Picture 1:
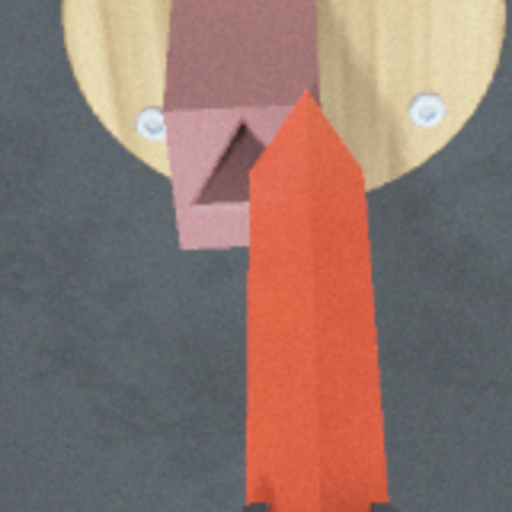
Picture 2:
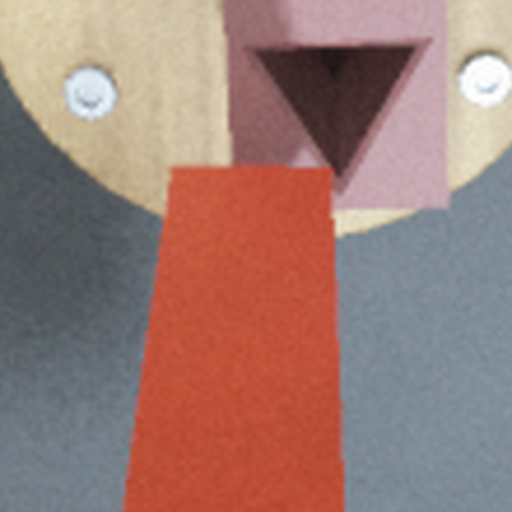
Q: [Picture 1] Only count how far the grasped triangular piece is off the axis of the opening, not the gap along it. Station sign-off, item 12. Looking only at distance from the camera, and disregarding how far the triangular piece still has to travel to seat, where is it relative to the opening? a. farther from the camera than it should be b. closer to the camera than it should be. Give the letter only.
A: b
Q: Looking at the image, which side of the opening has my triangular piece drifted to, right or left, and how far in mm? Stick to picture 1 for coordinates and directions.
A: Right, 8 mm
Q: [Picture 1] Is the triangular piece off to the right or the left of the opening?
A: It's off to the right.
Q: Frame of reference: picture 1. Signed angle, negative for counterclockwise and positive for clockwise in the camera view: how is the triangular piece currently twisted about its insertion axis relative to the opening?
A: 3°
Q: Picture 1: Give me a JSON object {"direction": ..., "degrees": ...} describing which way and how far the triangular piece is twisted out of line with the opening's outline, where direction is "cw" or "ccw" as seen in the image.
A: {"direction": "cw", "degrees": 3}
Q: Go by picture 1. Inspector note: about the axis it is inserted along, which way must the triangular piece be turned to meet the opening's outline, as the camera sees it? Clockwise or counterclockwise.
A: counterclockwise
